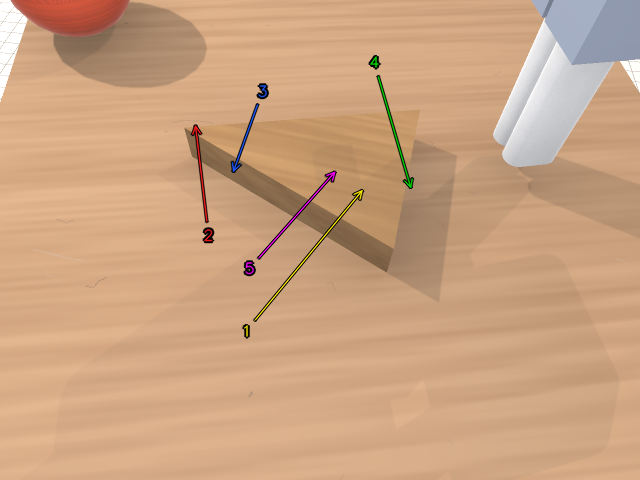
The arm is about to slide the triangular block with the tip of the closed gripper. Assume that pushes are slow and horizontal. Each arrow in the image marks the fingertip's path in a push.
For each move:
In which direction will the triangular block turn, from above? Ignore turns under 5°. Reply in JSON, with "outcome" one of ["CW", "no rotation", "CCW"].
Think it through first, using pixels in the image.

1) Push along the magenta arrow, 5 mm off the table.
Center of mass: (330, 171)
Path: (258, 257) to (334, 172)
The line of the push goes through the center of mass.
That leaves almost no lever to turn it.
Answer: {"outcome": "no rotation"}
